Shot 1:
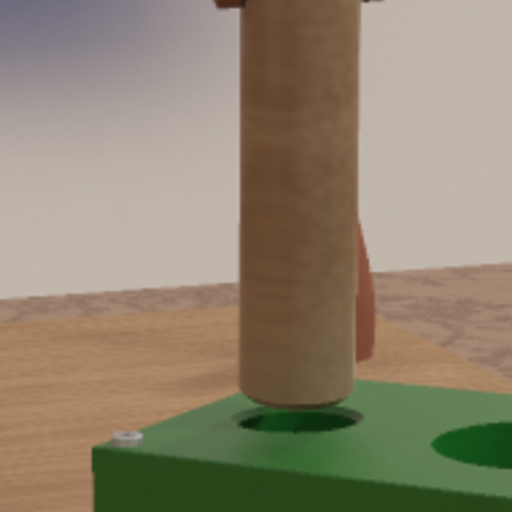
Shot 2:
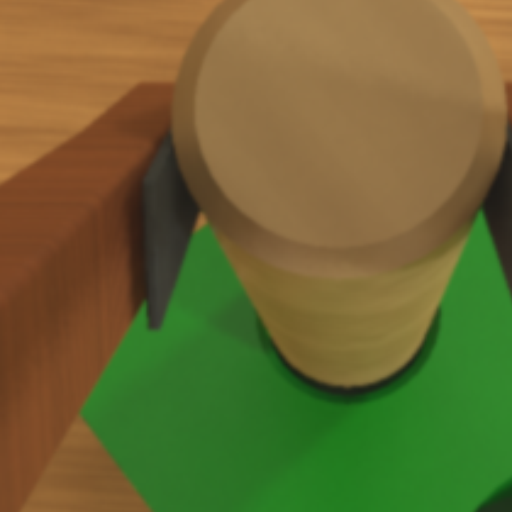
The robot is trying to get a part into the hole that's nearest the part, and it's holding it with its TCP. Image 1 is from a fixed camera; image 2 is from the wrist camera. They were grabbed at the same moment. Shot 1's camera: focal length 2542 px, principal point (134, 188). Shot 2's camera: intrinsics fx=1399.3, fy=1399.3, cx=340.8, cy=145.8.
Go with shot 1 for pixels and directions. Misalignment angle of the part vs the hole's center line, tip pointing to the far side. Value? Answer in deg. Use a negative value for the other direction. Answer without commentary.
6
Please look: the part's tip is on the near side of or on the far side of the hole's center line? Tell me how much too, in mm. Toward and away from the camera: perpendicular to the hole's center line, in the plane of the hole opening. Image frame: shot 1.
0.1 mm to the near side
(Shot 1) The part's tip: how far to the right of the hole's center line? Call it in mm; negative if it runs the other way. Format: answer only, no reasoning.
0.0
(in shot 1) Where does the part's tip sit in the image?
(296, 394)
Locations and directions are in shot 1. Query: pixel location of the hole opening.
(296, 418)
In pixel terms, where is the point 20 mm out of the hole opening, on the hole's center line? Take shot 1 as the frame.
(295, 329)
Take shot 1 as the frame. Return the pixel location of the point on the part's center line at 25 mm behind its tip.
(297, 286)
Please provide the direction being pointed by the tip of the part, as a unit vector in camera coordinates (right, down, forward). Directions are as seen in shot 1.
[0.00, 0.97, 0.24]
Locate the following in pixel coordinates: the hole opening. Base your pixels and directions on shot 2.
(348, 311)
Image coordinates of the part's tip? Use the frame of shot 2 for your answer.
(348, 303)
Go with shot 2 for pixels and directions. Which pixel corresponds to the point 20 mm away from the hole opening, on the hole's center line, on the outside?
(348, 279)
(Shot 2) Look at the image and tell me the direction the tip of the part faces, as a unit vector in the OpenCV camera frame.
[0.01, 0.24, 0.97]
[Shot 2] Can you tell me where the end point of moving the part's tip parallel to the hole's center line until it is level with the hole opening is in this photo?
(348, 311)
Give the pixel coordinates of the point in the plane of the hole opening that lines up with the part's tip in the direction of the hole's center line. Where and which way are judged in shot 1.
(296, 418)
